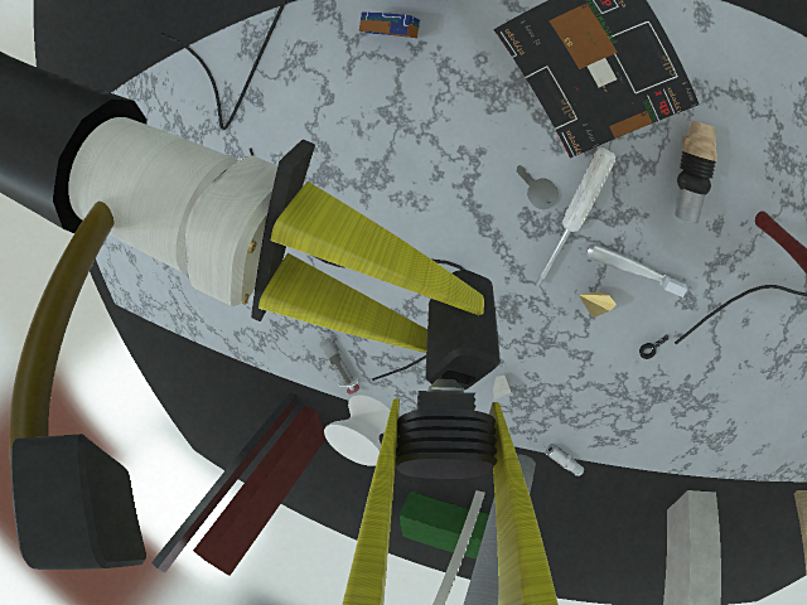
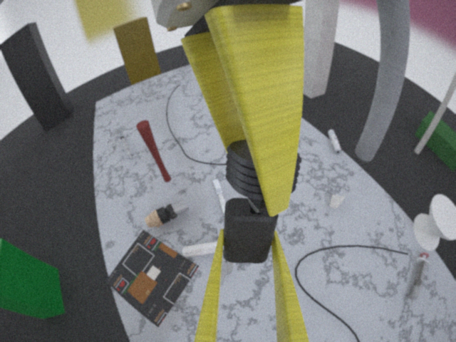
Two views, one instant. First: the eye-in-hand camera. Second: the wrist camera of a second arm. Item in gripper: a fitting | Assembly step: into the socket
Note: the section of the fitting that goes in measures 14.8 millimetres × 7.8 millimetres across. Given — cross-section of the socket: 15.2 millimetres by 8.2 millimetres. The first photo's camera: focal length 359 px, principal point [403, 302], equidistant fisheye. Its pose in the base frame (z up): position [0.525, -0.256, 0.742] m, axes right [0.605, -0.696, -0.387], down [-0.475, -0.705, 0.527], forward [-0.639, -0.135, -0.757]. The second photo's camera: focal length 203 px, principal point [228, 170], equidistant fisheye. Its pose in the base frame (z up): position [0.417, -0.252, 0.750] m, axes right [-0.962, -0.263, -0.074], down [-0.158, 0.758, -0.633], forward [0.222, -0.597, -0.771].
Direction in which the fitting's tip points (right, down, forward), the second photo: [-0.04, 0.89, 0.45]

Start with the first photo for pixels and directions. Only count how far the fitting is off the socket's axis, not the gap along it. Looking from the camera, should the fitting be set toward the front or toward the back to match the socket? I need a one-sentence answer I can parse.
It should be set toward the back.

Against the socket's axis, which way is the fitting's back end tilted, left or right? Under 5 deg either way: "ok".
ok
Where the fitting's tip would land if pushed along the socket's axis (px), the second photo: [255, 213]
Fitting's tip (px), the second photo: [256, 208]
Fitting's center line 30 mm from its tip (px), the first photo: [445, 448]
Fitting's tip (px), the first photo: [445, 381]

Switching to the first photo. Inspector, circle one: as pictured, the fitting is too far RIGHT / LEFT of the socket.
Left

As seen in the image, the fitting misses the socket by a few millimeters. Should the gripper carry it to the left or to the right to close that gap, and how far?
To the right, 6 mm
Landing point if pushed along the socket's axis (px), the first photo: [445, 373]
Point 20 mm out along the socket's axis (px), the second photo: [259, 180]
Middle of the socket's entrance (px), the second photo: [256, 206]

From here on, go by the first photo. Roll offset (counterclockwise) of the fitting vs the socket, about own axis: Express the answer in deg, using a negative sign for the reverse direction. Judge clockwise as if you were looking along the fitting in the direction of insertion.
+24

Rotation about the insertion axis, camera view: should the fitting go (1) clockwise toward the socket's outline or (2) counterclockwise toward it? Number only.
1
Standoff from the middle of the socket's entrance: 4 mm
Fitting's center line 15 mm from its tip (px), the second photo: [259, 187]
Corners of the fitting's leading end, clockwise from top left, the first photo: [436, 378], [455, 379], [454, 384], [436, 383]
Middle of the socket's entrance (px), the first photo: [458, 377]
